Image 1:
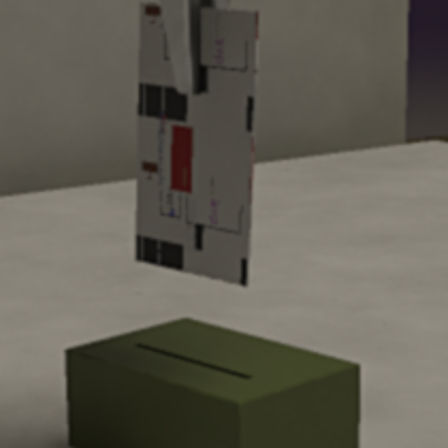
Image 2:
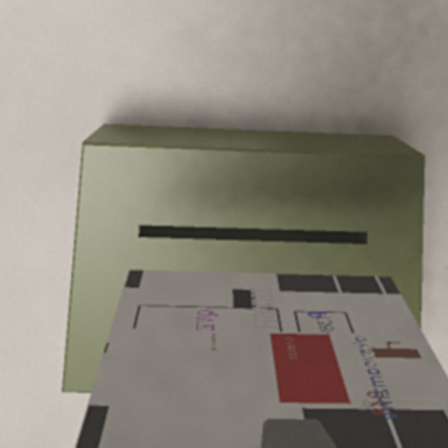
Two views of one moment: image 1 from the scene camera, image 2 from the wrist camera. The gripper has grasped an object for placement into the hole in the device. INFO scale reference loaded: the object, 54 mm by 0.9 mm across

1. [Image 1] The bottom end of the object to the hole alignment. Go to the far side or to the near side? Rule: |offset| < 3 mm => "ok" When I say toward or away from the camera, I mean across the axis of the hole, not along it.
ok

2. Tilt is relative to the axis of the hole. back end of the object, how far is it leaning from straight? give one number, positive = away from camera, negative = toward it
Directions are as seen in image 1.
+3°

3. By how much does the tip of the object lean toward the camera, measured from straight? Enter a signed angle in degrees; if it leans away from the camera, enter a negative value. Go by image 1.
3°

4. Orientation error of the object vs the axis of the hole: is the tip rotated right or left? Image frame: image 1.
left
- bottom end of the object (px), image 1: [190, 273]
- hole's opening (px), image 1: [191, 360]
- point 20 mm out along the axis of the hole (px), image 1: [190, 303]
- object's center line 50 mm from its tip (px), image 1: [194, 121]
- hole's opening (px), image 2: [254, 234]
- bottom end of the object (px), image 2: [261, 275]
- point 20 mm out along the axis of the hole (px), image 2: [258, 259]
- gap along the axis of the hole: 30.1 mm
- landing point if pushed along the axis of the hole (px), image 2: [254, 235]
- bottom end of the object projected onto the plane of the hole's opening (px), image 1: [191, 360]
